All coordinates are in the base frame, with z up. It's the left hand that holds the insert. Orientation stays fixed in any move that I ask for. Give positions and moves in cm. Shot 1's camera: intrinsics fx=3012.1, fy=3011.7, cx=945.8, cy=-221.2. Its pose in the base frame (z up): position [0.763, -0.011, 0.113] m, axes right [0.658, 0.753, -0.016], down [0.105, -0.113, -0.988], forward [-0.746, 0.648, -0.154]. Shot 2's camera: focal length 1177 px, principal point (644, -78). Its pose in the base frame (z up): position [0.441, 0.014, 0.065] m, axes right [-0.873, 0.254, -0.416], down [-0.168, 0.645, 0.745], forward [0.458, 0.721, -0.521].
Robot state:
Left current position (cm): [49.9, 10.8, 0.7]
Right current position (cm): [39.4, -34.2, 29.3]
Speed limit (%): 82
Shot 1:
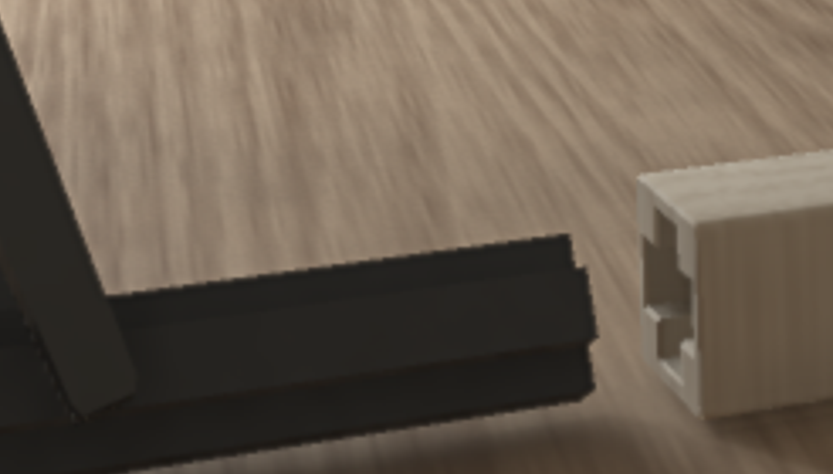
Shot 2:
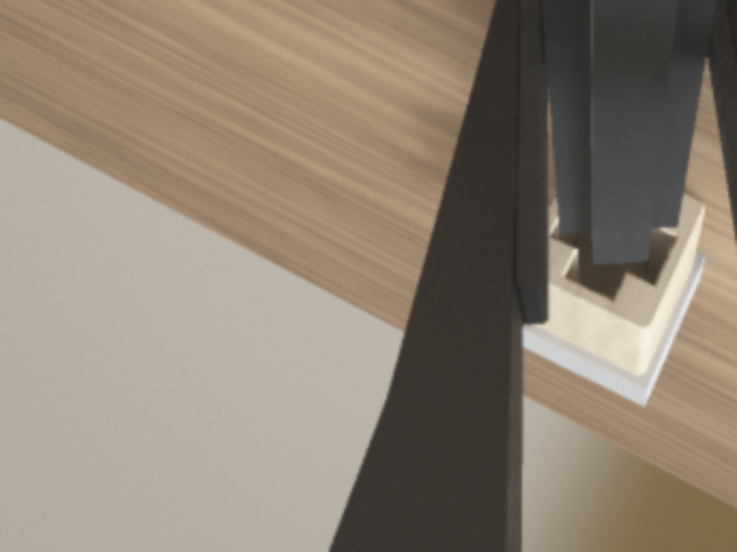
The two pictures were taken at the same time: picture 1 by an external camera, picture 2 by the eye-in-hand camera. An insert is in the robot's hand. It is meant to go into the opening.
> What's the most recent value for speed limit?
82%
